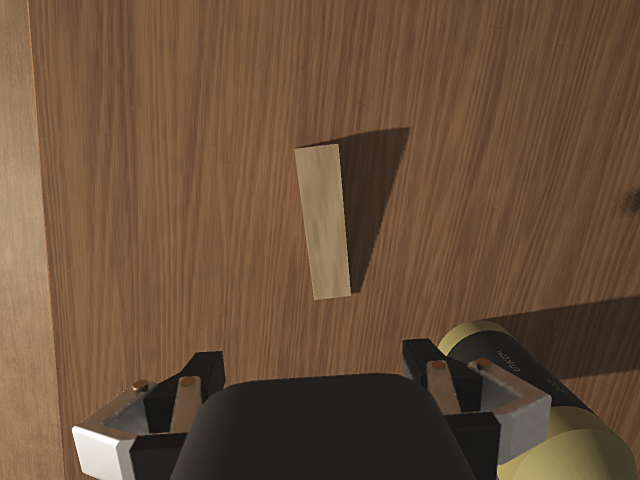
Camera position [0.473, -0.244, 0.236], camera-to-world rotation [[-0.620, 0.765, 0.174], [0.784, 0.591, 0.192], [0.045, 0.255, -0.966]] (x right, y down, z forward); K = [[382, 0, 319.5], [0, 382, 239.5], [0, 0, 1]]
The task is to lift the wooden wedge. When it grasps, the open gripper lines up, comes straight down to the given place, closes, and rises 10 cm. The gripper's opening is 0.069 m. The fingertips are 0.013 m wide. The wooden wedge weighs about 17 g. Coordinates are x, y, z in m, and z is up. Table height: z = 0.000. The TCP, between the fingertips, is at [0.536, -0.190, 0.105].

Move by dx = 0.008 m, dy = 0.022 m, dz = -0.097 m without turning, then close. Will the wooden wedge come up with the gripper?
No

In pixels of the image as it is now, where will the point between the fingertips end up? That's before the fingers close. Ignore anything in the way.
[329, 302]

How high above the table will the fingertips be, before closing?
0.008 m

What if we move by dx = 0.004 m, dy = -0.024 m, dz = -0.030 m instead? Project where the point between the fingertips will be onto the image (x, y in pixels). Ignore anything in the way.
[264, 300]

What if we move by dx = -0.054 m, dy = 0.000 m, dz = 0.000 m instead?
[406, 253]

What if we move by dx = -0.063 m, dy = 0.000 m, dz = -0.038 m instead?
[397, 214]

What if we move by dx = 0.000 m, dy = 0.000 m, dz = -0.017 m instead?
[312, 337]

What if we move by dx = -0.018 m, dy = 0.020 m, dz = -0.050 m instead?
[363, 301]

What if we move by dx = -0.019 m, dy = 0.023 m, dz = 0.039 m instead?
[420, 431]

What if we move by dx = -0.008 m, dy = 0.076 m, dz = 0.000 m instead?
[467, 442]
